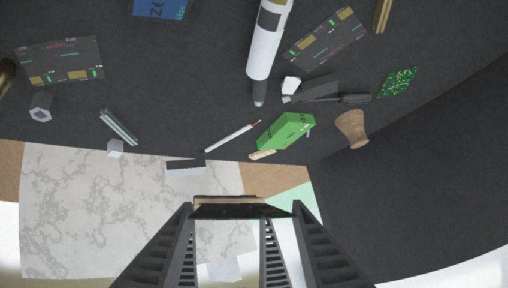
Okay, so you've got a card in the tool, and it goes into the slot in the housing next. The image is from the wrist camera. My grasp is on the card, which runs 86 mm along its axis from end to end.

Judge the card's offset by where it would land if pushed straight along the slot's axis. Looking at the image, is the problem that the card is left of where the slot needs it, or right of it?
It's right of it.
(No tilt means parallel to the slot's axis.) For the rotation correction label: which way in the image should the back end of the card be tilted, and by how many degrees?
Right, 6°
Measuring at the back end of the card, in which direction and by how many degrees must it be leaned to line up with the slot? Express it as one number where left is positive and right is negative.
-6°
